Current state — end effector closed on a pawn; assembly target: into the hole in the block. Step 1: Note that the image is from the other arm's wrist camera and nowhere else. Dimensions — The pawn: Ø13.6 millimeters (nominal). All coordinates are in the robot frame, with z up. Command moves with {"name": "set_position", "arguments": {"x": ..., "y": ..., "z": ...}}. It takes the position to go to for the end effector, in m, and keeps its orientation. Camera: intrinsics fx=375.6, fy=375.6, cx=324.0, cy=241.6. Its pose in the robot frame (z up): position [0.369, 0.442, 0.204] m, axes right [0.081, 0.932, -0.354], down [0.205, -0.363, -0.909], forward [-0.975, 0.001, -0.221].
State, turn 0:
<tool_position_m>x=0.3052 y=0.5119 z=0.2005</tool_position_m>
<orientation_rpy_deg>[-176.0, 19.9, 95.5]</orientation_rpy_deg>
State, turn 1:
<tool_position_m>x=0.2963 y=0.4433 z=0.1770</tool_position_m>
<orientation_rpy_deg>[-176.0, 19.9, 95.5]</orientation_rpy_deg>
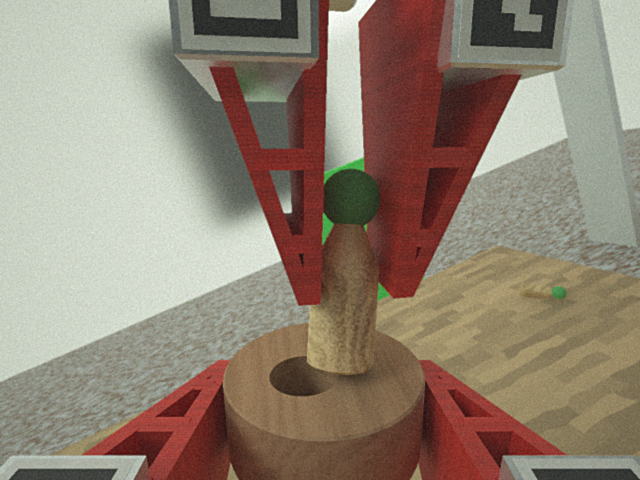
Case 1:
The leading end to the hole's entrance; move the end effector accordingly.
{"name": "set_position", "arguments": {"x": 0.2969, "y": 0.4358, "z": 0.1779}}
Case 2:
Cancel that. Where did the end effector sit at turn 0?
x=0.3052 y=0.5119 z=0.2005
